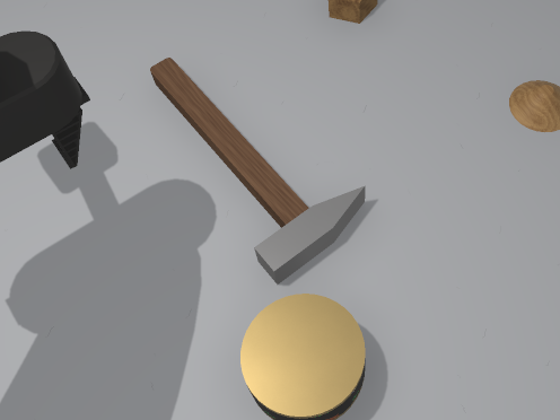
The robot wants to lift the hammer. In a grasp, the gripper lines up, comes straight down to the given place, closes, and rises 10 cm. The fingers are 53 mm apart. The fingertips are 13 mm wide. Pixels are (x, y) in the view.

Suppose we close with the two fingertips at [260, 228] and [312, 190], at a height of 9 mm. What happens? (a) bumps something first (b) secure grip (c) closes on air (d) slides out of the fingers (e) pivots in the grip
b
